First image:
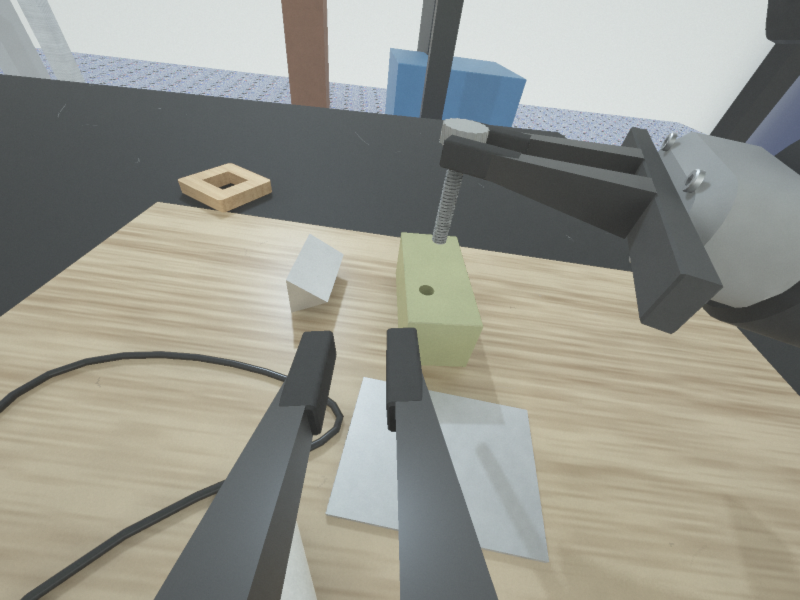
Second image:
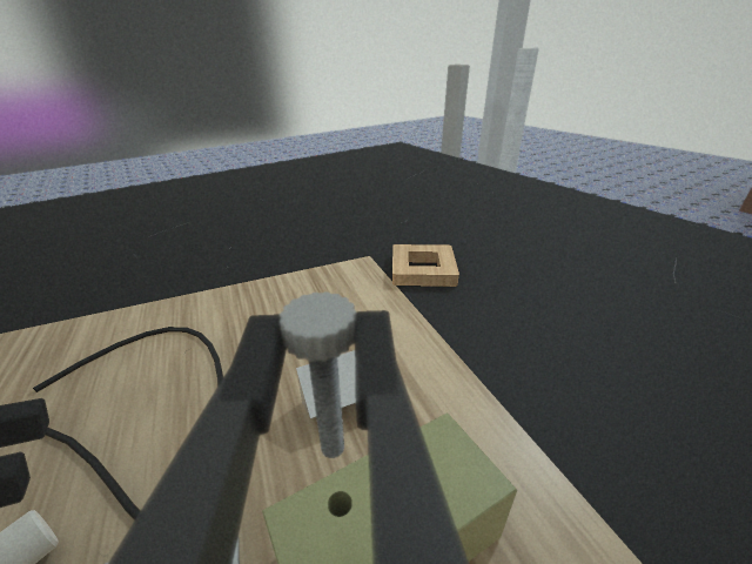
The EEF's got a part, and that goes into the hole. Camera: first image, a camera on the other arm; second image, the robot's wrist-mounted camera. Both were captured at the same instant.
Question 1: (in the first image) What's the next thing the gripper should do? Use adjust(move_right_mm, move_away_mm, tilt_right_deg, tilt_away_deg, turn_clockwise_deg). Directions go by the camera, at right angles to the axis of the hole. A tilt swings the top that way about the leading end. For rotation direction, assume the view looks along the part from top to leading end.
adjust(-0.3, 0.2, 0, 0, 0)
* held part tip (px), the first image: (438, 240)
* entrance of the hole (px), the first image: (426, 290)
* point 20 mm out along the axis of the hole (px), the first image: (435, 254)
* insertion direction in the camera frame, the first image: [-0.12, 0.72, 0.69]
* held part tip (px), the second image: (332, 448)
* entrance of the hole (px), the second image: (339, 503)
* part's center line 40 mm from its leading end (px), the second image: (318, 320)
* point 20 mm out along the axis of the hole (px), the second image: (335, 462)
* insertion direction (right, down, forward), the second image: [0.02, 0.85, 0.53]
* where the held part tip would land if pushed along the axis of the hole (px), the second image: (339, 504)
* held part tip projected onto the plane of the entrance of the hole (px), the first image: (427, 290)
